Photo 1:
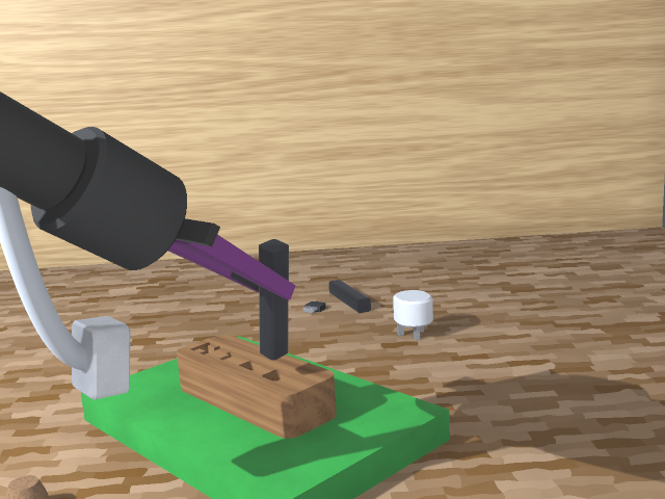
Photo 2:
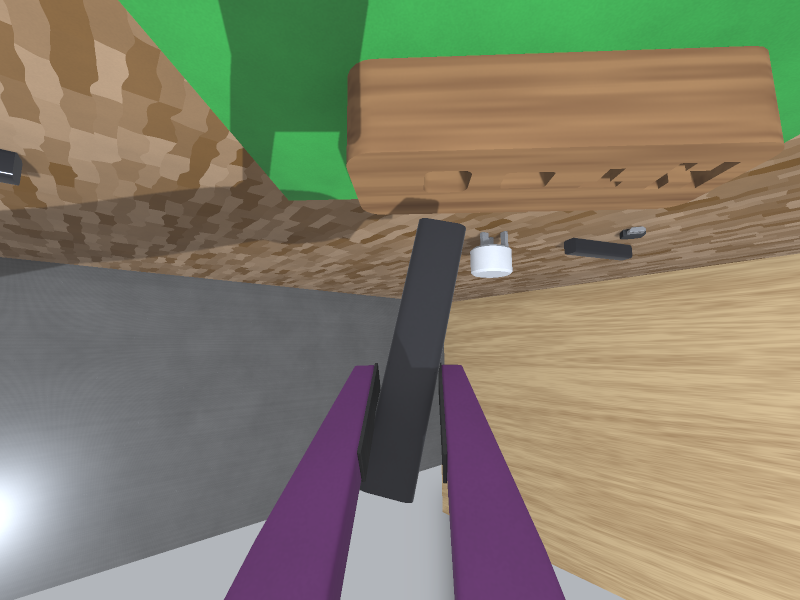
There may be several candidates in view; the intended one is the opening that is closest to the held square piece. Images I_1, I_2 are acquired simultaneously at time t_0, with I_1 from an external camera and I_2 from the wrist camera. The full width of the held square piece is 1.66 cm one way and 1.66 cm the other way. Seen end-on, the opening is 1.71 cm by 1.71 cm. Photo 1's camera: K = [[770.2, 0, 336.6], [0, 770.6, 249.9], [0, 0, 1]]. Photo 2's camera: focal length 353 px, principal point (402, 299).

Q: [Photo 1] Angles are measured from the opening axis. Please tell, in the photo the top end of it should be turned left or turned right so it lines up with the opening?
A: left
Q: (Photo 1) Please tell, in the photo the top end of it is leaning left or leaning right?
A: right
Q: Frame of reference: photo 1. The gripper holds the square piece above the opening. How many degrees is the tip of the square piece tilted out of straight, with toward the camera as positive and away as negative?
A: -13°
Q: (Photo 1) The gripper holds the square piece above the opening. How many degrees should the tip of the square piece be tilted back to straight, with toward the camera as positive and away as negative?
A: +13°
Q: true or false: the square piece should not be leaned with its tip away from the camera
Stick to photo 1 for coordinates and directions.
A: true
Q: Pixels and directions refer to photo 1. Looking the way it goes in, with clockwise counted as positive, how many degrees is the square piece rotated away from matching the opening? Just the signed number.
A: -3
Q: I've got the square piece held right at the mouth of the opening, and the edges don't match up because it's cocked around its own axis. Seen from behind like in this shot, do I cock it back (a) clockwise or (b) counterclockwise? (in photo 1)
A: a
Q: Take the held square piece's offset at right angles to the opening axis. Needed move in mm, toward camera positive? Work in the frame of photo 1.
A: -3.6 mm
